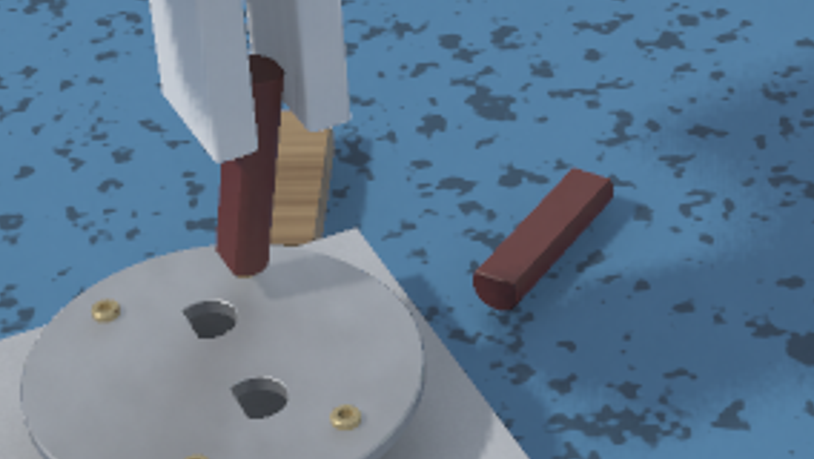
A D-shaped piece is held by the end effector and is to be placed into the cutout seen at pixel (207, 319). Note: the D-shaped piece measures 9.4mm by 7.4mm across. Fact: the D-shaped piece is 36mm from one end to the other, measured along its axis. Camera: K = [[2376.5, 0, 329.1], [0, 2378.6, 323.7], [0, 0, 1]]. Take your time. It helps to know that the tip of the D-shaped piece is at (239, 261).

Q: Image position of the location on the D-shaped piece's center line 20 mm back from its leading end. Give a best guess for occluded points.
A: (247, 155)

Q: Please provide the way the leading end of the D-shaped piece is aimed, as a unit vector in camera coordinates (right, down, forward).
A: [-0.08, 0.82, 0.57]

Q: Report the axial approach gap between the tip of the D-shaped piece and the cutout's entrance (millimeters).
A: 5.4

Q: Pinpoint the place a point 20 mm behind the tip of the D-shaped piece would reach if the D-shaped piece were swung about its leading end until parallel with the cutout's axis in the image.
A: (227, 160)

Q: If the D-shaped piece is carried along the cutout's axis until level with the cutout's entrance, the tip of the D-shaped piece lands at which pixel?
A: (243, 287)

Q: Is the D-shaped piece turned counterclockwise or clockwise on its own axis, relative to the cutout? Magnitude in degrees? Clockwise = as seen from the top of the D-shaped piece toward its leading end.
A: 2° counterclockwise

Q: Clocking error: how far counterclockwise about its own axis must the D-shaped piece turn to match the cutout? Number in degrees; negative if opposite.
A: -2

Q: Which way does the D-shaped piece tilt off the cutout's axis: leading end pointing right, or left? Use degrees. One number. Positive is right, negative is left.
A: -10

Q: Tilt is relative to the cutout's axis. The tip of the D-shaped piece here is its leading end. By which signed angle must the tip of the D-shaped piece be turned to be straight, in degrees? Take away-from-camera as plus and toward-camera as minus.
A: +3°

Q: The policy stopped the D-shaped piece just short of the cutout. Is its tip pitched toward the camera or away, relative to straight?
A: Its tip is pitched toward the camera.

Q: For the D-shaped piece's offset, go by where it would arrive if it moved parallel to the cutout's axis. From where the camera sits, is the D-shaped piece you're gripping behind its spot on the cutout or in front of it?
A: Behind

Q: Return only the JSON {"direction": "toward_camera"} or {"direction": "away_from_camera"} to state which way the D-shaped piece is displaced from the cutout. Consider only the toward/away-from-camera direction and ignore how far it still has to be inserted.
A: {"direction": "away_from_camera"}
